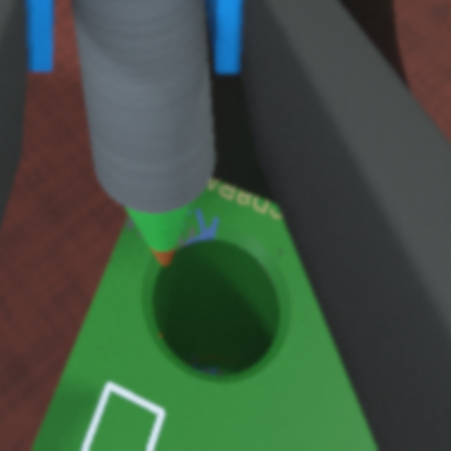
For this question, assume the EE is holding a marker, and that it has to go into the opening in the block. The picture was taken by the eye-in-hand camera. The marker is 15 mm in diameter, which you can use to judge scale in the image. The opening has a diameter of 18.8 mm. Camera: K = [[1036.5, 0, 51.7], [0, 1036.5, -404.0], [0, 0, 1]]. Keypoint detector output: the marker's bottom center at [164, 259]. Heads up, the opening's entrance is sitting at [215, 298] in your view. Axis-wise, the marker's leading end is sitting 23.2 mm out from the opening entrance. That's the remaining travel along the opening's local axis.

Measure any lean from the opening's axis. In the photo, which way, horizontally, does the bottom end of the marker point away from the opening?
Right
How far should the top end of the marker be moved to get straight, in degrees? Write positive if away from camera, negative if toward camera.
-4°
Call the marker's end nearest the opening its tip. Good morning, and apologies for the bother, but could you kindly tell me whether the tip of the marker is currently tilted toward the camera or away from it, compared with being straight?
Toward
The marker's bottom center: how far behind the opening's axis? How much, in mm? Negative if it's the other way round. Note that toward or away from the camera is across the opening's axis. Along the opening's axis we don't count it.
-7
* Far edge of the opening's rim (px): [211, 233]
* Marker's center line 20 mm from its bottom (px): [153, 157]
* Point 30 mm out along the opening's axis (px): [212, 177]
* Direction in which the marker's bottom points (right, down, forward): [0.11, 0.90, 0.42]
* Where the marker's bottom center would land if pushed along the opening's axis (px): [170, 350]
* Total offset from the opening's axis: 10 mm
